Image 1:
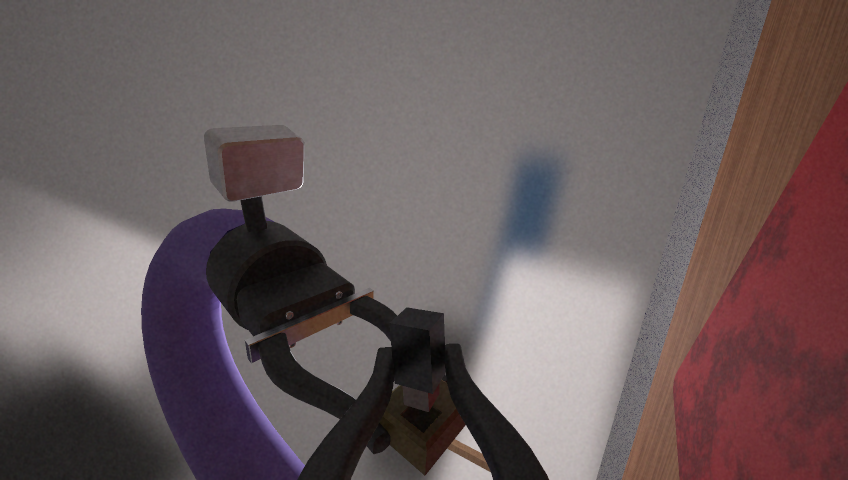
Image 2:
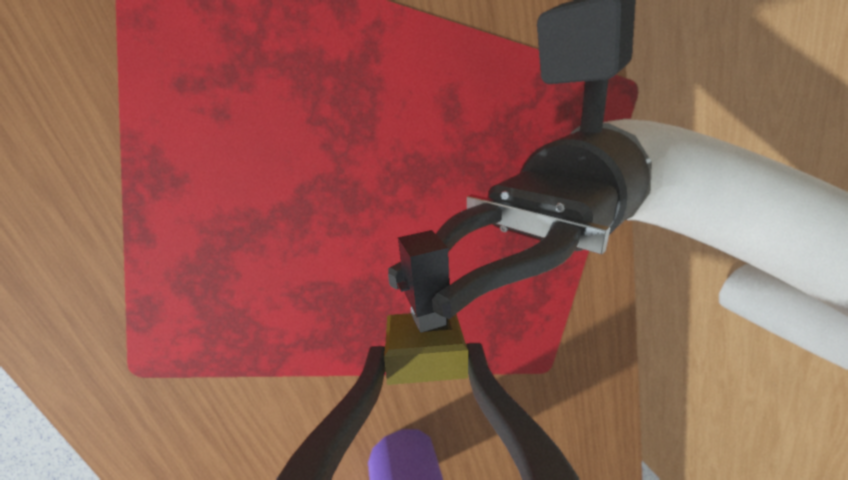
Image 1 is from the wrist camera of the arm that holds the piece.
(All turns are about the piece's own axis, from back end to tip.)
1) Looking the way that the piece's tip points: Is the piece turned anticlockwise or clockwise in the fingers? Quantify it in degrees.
26° clockwise

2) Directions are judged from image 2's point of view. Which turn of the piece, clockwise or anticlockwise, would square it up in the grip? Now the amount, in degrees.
26° anticlockwise

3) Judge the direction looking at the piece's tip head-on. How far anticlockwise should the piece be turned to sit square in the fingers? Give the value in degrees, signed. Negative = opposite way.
-26

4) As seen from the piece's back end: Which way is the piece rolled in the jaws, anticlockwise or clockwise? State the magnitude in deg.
26° clockwise
